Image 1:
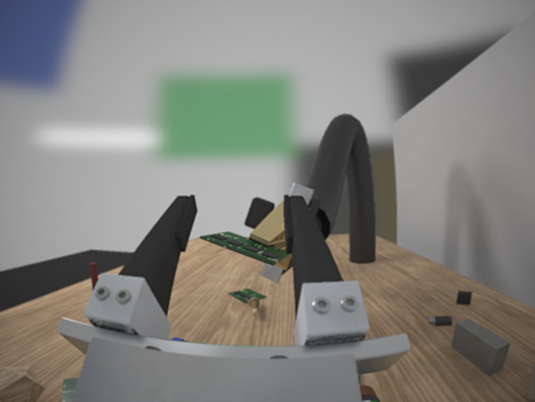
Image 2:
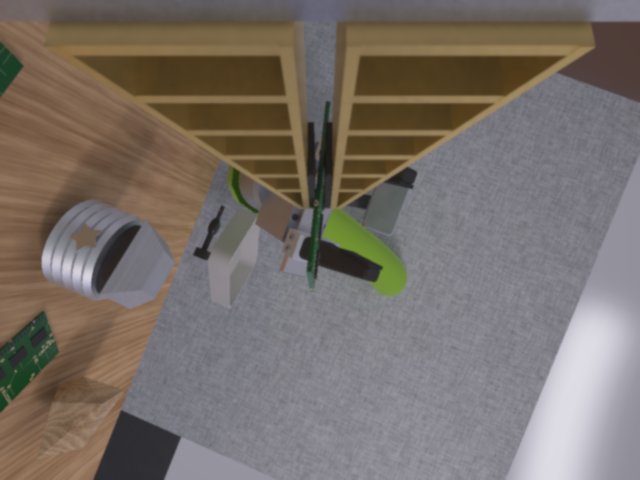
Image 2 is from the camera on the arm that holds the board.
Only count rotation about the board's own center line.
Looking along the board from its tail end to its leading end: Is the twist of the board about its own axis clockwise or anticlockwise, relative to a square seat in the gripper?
clockwise
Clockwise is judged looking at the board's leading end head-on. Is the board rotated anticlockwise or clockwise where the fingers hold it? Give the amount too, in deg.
anticlockwise, 6°
